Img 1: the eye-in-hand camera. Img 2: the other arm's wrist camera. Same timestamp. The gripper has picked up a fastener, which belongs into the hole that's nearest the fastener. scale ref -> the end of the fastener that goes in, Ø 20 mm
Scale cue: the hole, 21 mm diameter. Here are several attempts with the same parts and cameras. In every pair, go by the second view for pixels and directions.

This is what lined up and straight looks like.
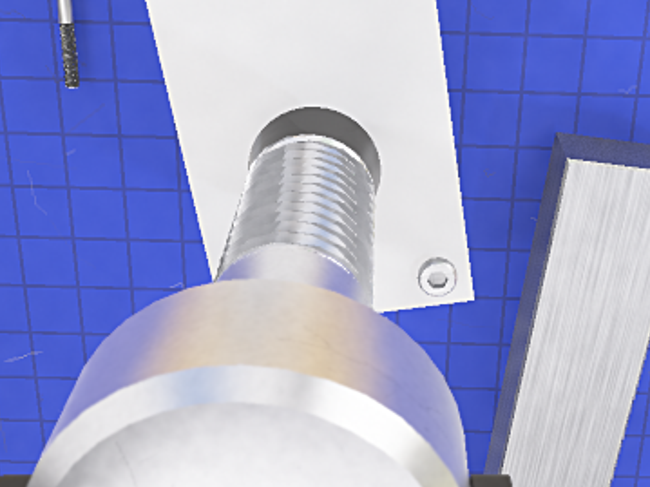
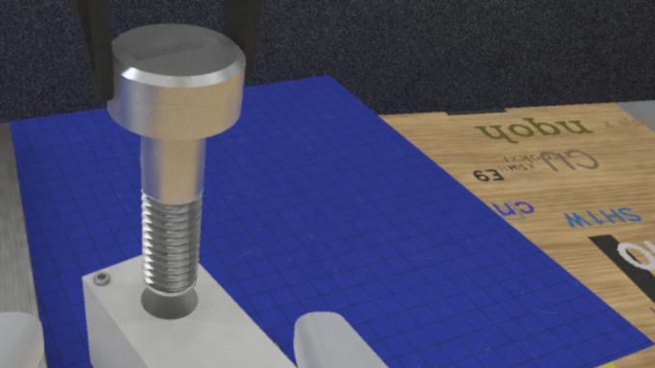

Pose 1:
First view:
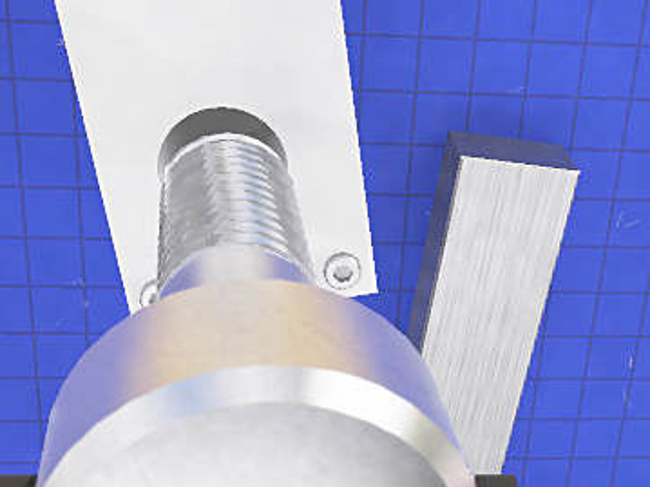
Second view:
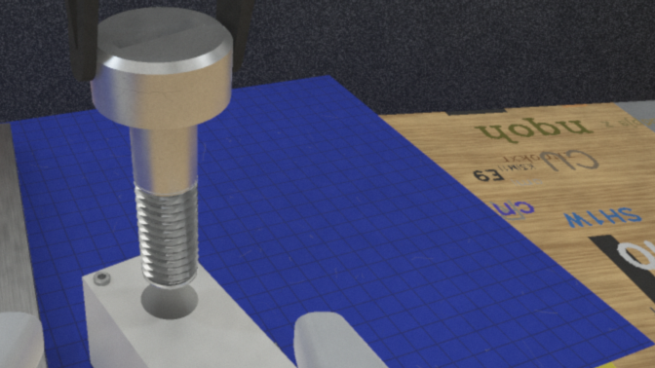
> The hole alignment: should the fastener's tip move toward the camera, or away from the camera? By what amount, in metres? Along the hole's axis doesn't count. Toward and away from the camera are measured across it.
0.0025 m away
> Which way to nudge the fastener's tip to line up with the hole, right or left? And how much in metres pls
0.0001 m right
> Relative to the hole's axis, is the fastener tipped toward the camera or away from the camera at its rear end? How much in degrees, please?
1° toward
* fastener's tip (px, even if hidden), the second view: (169, 270)
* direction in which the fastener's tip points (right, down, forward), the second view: [-0.01, 0.73, 0.68]

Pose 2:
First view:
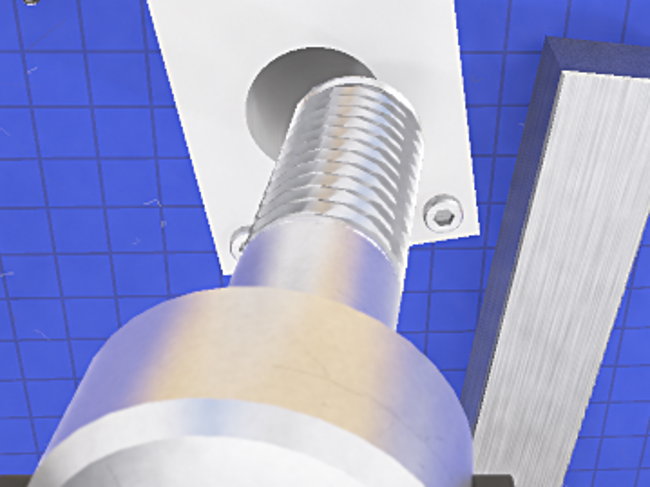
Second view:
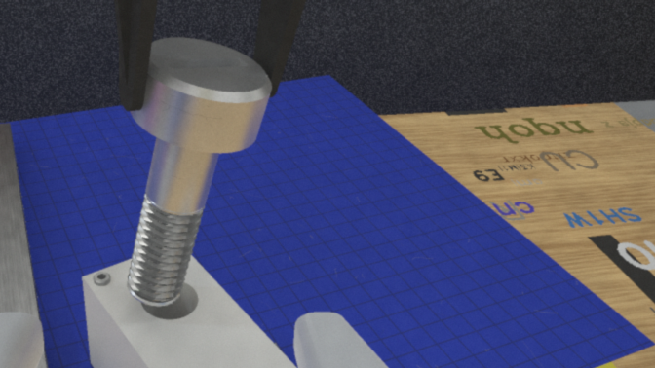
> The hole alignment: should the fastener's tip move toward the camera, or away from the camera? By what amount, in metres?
0.0018 m away
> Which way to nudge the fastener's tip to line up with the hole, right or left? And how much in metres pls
0.0058 m right
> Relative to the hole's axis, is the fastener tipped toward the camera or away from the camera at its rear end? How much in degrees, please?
2° away
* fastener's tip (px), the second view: (153, 288)
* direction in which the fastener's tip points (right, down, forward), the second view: [-0.23, 0.76, 0.61]

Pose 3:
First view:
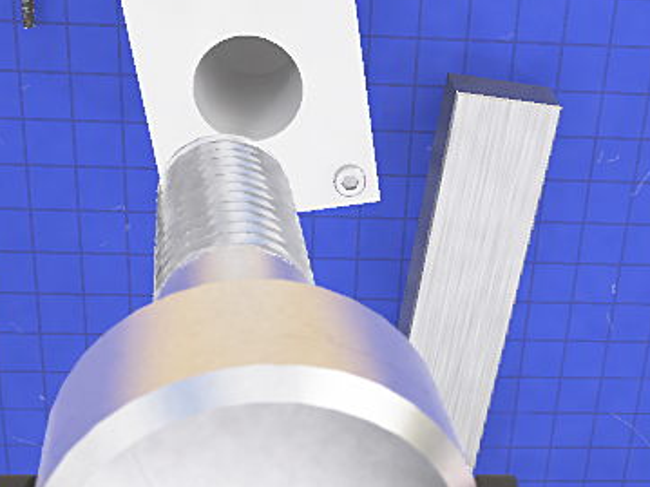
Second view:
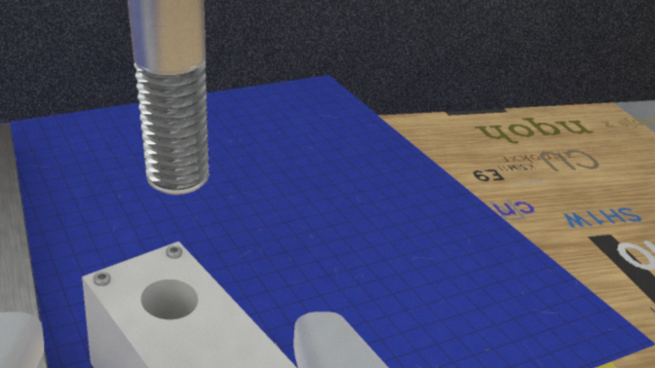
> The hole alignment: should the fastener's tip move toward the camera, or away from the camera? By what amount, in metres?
0.0012 m toward
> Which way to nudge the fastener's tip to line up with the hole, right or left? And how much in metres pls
0.0016 m left
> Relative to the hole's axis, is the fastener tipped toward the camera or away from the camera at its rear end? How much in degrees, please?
2° toward
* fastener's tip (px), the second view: (177, 176)
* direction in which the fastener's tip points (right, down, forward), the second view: [0.02, 0.72, 0.69]

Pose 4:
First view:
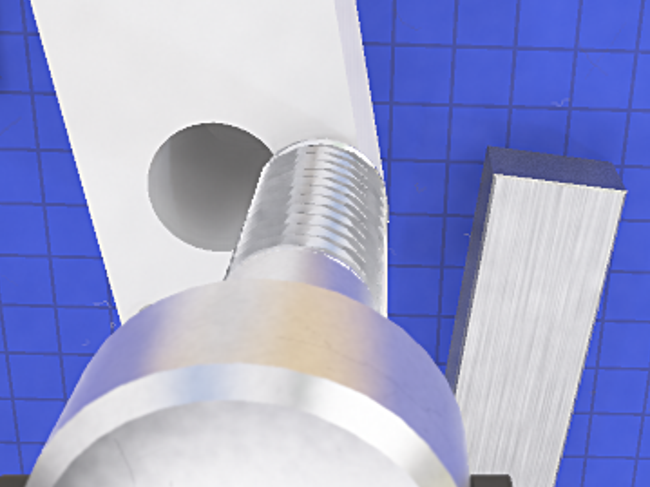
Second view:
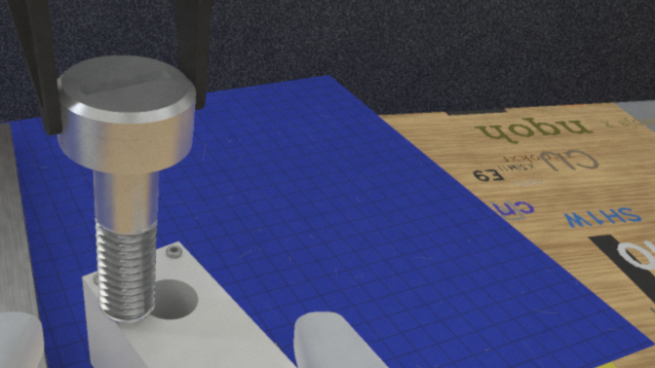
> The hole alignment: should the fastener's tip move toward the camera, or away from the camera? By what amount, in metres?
0.0053 m away
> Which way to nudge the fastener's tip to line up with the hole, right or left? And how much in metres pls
0.0153 m right
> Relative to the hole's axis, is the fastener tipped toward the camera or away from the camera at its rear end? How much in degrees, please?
0°
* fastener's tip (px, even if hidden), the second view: (126, 304)
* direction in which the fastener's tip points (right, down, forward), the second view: [-0.08, 0.75, 0.66]
